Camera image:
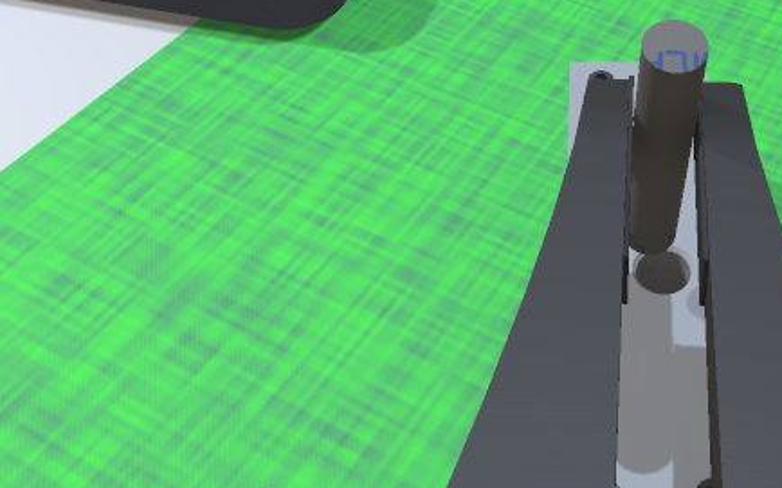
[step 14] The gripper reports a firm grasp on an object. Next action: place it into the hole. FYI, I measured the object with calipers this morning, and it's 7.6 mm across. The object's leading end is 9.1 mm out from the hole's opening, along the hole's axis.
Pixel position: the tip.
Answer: [649, 230]
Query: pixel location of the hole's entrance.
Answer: [663, 269]
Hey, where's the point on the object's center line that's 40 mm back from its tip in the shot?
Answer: [673, 58]
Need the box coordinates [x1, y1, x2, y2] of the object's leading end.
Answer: [622, 207, 675, 254]
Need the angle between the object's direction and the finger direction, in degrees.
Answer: 75°
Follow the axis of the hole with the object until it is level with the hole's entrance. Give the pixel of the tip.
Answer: [646, 271]
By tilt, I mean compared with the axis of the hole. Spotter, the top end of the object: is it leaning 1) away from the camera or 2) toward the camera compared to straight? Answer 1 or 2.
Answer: 2
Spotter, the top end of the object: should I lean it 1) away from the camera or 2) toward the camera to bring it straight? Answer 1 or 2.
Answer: 1
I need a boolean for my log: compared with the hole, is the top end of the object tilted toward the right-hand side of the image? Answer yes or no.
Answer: yes
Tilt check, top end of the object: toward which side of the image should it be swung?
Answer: Left
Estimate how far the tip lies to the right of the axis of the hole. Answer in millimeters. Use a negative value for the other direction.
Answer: -2.5
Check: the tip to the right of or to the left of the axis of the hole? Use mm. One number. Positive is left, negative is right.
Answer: +2.5
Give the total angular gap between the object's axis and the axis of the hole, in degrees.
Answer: 11°
